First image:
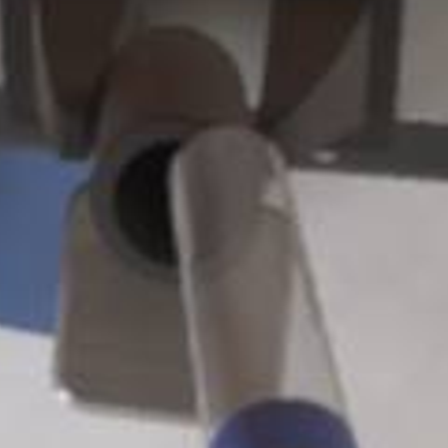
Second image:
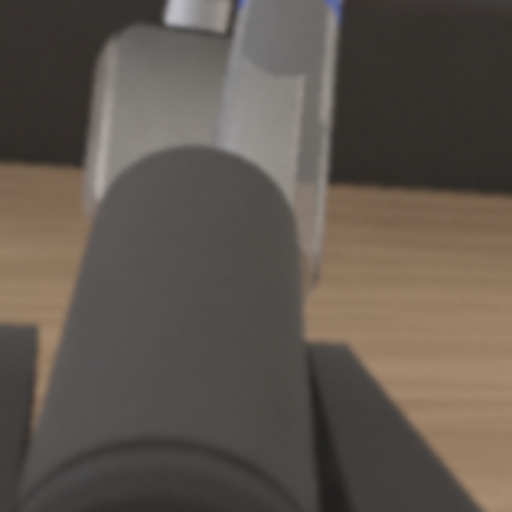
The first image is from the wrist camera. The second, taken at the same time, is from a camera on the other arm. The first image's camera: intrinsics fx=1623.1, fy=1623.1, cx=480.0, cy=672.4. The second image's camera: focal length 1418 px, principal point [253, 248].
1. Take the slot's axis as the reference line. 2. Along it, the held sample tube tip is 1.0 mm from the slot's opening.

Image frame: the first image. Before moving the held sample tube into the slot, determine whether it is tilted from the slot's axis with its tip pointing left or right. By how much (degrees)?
2° left
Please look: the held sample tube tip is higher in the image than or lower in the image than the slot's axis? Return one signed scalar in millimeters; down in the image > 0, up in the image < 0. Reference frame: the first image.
-2.5
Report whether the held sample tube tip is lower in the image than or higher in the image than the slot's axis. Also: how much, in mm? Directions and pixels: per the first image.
2.5 mm higher
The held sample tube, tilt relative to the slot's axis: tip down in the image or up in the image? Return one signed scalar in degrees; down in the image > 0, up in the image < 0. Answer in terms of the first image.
-10
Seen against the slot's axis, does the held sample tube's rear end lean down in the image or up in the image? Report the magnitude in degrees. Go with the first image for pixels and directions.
10° down
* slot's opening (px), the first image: [177, 205]
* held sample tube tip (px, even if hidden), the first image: [228, 179]
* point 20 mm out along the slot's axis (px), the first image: [177, 269]
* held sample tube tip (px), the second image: [251, 275]
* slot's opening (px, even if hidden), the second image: [194, 241]
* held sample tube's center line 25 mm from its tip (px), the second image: [272, 129]
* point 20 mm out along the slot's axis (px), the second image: [203, 156]
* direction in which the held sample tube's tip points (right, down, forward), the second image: [-0.08, 0.55, -0.83]
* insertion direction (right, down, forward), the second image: [0.00, 0.40, -0.92]
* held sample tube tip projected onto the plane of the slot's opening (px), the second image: [250, 280]
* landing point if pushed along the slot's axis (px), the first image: [228, 176]
